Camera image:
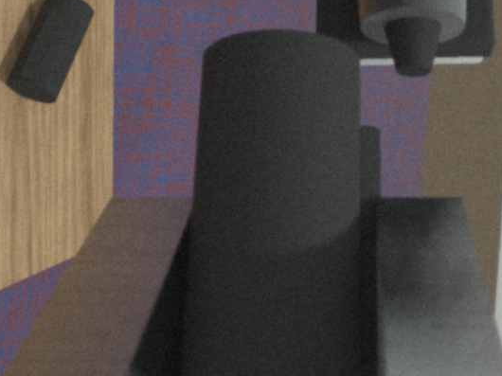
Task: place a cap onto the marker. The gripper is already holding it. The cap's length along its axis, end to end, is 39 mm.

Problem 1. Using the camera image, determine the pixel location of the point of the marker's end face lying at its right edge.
(431, 71)
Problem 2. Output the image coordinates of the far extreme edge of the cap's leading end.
(286, 86)
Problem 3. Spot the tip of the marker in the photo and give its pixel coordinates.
(413, 71)
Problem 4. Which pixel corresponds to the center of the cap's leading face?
(281, 59)
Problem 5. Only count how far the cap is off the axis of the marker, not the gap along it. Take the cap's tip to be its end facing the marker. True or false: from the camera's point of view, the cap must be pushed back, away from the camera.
True
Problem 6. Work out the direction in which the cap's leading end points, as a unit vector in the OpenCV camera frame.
[0.00, -0.92, 0.40]
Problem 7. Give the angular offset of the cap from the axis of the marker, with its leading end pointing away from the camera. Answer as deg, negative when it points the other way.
2
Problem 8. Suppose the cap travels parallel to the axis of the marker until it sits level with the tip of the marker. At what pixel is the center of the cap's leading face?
(282, 48)
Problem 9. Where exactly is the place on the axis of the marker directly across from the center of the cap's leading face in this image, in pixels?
(414, 82)
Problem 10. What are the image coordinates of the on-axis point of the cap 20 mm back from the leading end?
(276, 223)
